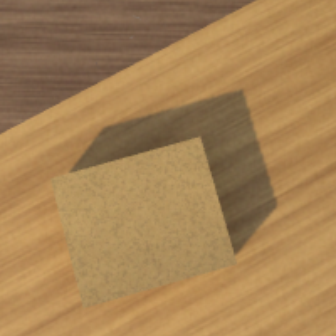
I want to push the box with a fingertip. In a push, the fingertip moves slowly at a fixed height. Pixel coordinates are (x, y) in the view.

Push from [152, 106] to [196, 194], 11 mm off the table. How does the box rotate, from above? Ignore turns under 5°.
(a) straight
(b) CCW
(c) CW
c

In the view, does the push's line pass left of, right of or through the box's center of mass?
Right of it

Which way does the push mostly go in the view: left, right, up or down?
down
